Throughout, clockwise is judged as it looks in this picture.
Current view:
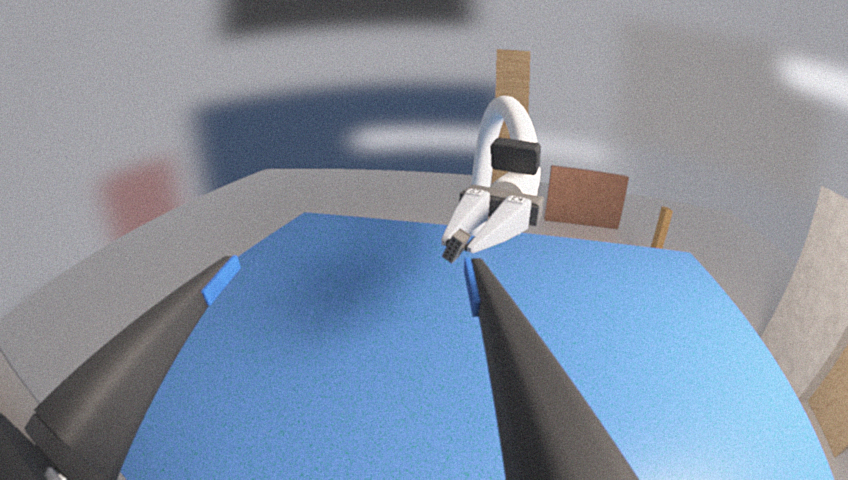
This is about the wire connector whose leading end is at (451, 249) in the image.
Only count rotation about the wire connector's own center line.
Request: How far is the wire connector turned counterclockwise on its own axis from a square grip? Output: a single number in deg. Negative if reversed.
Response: -23

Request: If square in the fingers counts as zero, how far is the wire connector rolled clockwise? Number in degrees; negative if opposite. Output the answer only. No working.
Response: +23
